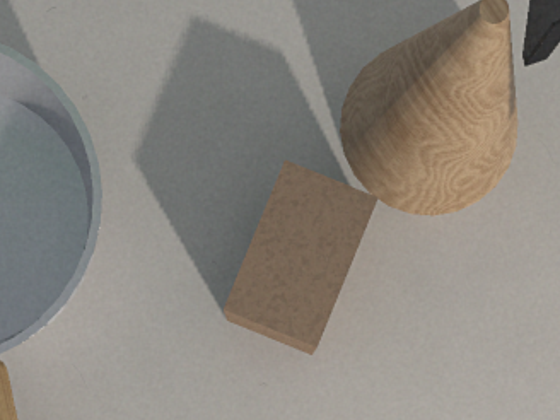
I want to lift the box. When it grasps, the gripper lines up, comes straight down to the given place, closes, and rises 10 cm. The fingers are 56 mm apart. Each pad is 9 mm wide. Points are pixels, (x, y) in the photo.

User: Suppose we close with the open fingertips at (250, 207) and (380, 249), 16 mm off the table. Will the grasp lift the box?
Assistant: Yes.
